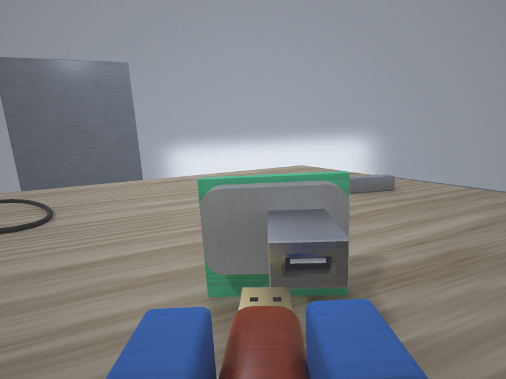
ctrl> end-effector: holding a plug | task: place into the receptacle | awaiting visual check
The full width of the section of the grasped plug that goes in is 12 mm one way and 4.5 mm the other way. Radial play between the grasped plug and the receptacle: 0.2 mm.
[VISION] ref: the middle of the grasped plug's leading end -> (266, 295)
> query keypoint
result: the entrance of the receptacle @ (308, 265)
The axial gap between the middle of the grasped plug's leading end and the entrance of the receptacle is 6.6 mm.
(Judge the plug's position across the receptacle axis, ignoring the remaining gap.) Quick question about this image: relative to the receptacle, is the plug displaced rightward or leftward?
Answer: It's displaced leftward.

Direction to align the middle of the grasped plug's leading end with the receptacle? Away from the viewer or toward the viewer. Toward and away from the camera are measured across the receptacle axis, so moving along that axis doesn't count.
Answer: Toward

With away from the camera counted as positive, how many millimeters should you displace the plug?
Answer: -3 mm

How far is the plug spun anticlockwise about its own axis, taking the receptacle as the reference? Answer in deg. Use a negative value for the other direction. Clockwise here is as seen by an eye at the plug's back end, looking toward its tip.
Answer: -0.3

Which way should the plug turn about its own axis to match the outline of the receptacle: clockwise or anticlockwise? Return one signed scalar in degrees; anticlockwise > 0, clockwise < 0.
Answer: 0.3

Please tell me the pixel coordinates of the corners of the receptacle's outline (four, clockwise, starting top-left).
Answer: (285, 257), (332, 256), (332, 273), (285, 274)

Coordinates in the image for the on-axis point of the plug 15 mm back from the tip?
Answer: (265, 336)

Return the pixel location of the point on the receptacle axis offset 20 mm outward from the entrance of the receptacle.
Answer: (323, 313)

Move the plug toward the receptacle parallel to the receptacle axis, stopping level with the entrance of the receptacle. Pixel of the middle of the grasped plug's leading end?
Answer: (266, 281)

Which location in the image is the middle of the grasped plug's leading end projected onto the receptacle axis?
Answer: (312, 278)
